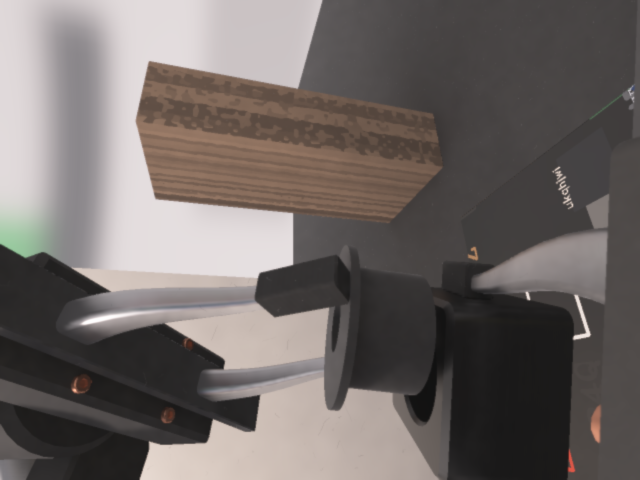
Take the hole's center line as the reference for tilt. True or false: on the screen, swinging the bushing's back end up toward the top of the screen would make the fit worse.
True
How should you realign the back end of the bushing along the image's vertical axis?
Tilt it down
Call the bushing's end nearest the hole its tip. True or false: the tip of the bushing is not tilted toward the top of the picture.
True
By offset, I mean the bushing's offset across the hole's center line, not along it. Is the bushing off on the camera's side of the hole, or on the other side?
the camera's side
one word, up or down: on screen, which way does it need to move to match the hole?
down
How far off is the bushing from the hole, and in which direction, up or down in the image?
7.8 mm up
